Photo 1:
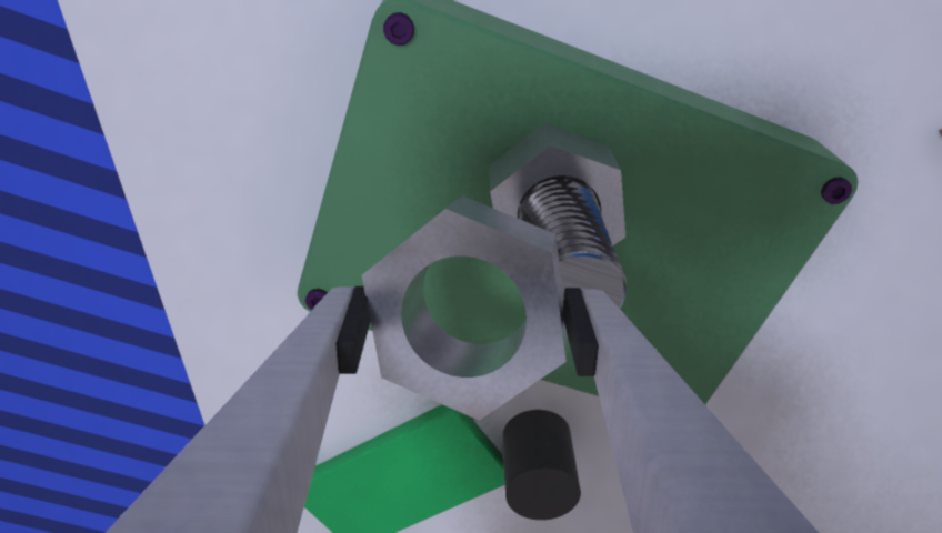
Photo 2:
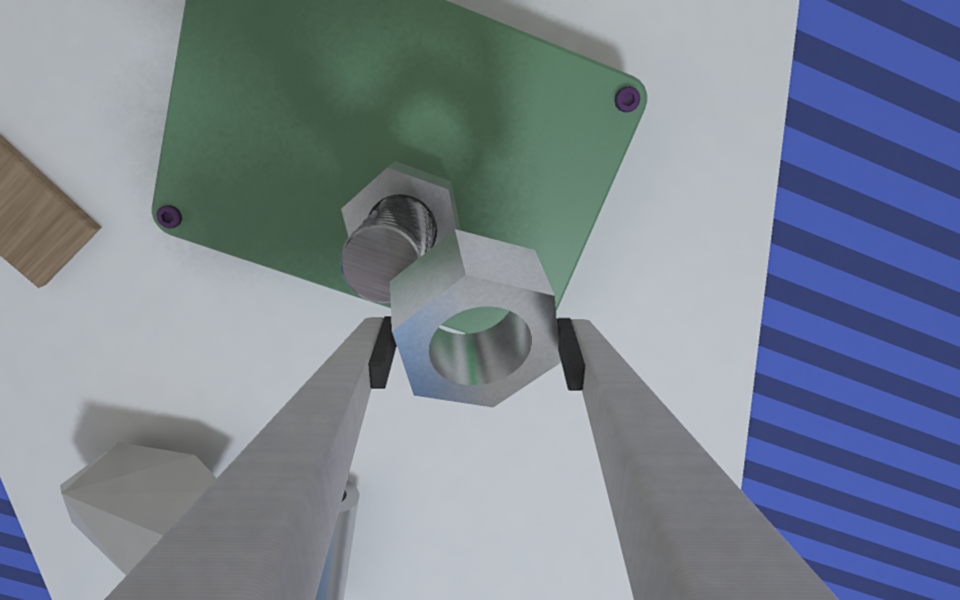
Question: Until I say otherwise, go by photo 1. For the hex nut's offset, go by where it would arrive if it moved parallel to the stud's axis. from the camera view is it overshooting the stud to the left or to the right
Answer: to the left

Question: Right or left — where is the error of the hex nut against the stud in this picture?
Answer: Left

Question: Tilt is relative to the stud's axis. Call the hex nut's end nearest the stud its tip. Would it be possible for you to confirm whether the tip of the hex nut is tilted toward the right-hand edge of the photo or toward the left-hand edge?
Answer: It is tilted toward the right-hand edge.

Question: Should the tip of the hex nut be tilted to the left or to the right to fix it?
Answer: The tip should be tilted to the left.

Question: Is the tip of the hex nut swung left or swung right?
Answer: It's swung right.

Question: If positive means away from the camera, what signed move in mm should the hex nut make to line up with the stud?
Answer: +6.9 mm

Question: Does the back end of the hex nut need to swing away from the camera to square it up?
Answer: Yes

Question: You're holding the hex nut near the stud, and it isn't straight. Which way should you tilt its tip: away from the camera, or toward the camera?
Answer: toward
